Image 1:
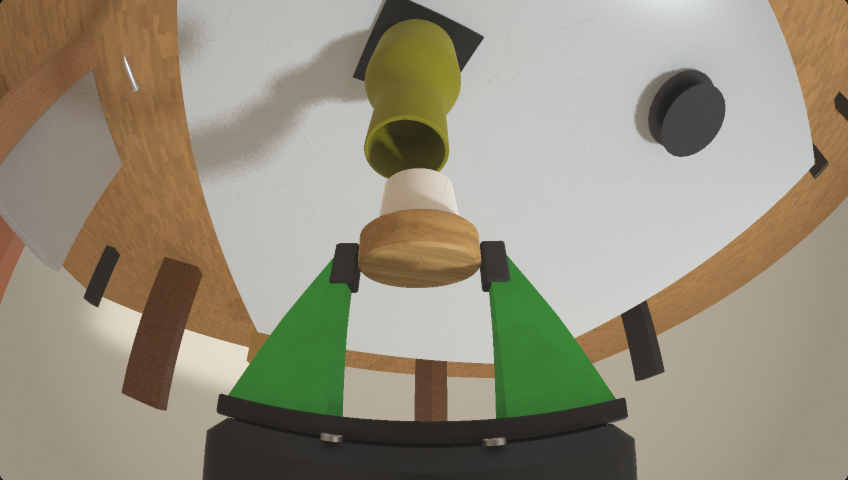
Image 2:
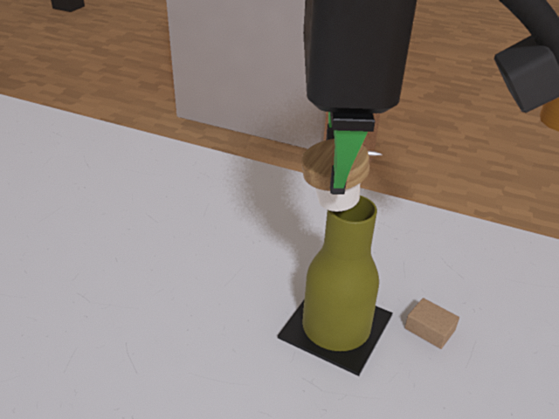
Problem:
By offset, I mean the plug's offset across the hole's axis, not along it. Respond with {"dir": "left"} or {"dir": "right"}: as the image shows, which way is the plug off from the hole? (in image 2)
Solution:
{"dir": "left"}
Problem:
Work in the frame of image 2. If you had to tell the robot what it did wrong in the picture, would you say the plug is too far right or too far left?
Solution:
I'd say it's too far left.
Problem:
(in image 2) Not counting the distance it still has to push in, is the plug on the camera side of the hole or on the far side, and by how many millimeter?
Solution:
On the camera side, 5.5 mm.
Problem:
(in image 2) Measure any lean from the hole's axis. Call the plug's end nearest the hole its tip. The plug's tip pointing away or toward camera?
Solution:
away
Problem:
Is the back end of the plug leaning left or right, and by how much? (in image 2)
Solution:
Left, 10°
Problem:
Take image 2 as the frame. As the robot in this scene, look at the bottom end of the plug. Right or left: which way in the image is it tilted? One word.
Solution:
right
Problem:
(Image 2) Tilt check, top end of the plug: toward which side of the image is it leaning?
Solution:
Left
